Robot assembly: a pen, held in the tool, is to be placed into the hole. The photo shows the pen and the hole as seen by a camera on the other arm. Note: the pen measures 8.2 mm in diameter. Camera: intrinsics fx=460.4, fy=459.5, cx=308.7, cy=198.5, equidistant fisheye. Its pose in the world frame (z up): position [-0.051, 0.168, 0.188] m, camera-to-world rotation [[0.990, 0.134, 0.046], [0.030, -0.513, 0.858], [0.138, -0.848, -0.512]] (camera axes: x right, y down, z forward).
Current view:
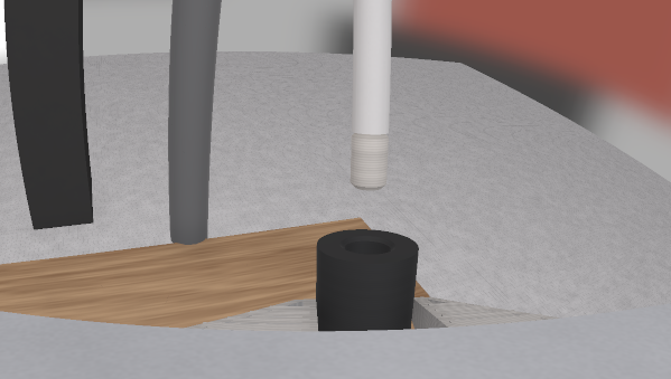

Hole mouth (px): (367, 244)
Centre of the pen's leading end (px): (368, 187)
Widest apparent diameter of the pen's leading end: 27 px
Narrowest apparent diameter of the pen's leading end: 7 px
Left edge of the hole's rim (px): (344, 243)
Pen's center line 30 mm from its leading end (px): (372, 52)
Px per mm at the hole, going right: 4.6
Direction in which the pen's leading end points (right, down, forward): [-0.01, 0.96, 0.27]
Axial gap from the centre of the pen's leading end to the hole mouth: 11.5 mm
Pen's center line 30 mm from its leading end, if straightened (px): (371, 53)
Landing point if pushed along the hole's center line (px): (366, 235)
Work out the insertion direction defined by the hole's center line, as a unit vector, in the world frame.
[0.13, -0.30, -0.95]
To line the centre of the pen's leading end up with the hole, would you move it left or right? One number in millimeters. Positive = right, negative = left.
0.5
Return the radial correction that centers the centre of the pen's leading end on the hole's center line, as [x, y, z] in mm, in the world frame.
[-0.5, -6.3, 1.9]
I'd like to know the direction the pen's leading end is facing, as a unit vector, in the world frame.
[0.13, -0.26, -0.96]
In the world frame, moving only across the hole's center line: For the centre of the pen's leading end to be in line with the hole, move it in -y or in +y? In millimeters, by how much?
-y, 6.3 mm
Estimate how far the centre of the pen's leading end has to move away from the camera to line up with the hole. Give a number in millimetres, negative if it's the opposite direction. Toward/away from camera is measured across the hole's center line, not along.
-6.6
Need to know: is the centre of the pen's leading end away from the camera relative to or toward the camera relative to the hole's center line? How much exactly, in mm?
Away, 6.6 mm
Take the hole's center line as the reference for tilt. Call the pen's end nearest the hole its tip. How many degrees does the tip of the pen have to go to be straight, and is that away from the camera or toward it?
2°, toward the camera
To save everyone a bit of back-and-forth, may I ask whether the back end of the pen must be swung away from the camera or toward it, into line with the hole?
Away
